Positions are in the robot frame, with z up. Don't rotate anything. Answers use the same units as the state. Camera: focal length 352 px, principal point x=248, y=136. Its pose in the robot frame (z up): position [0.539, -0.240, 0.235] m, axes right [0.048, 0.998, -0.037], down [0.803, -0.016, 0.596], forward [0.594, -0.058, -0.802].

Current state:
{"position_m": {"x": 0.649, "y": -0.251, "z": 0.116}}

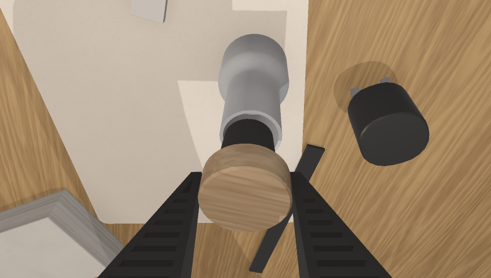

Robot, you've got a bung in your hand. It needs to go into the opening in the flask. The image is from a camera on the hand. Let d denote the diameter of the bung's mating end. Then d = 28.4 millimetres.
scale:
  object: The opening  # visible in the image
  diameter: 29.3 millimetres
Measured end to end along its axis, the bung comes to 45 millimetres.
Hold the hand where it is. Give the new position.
{"x": 0.649, "y": -0.251, "z": 0.116}

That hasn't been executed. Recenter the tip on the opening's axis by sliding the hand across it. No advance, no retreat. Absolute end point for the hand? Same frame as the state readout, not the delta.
{"x": 0.649, "y": -0.250, "z": 0.116}
